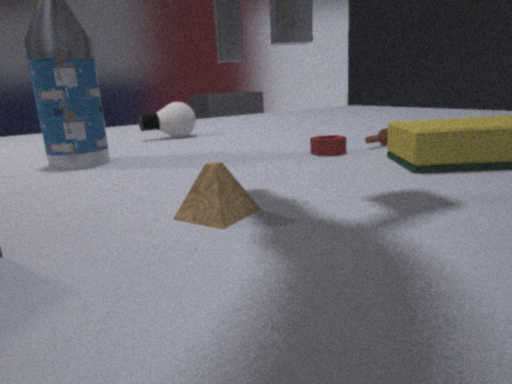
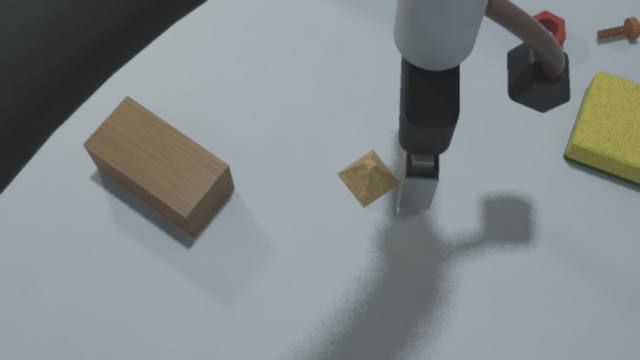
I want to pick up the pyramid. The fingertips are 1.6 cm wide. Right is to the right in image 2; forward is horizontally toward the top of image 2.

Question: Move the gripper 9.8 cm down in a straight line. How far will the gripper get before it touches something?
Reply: About 9.0 cm
